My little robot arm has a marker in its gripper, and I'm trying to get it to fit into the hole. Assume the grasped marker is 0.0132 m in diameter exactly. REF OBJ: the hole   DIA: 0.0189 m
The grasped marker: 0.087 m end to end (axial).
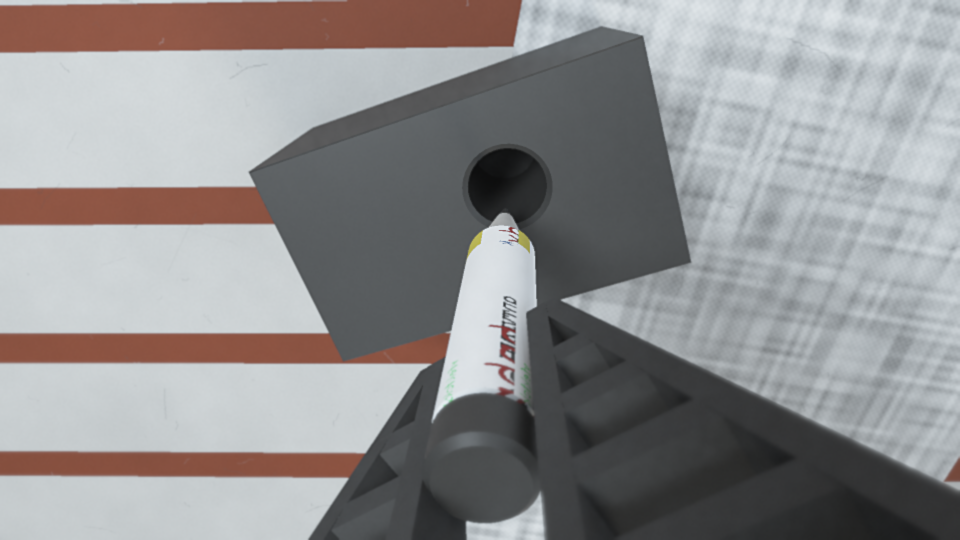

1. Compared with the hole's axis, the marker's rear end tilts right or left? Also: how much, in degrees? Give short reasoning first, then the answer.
Leading end at (505, 211)
50 mm back along its center line: (496, 315)
If it were straight, that would be at (510, 309)
The difference has a component of 14.5 px left
At about 6.14 px/mm, that's 14.5 / 6.14 = 2.4 mm
Its rear end leans asin(2.4 / 50) = 3° that way, so its leading end points right
Answer: Left, 3 deg
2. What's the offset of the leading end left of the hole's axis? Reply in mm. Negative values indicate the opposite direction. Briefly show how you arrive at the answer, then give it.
Leading end at (505, 211), hole at (507, 188)
Gap along the axis ≈ 1.4 mm
Pushed straight in, it lands at (505, 209)
Its miss has a component of 3.2 px left
Scale that way ≈ 4.19 px/mm
Offset = 3.2 / 4.19 = 0.8 mm
Answer: 0.8
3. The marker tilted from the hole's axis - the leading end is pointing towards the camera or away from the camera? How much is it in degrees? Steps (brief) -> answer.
Leading end at (505, 211)
50 mm back along its center line: (496, 315)
If it were straight, that would be at (510, 309)
The difference has a component of 6.0 px away from the camera
At about 5.43 px/mm, that's 6.0 / 5.43 = 1.1 mm
Its rear end leans asin(1.1 / 50) = 1° that way, so its leading end points towards the camera
Answer: Towards, 1 deg
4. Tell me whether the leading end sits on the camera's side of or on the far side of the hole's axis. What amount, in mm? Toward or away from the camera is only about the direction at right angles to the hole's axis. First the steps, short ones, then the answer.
Leading end at (505, 211), hole at (507, 188)
Gap along the axis ≈ 1.4 mm
Pushed straight in, it lands at (505, 209)
Its miss has a component of 20.2 px away from the camera
Scale that way ≈ 4.02 px/mm
Offset = 20.2 / 4.02 = 5.0 mm
Answer: Far side, 5.0 mm
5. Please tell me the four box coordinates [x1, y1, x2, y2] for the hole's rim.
[467, 149, 547, 226]
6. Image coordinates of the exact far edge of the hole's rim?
(509, 226)
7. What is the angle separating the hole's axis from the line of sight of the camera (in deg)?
16 deg
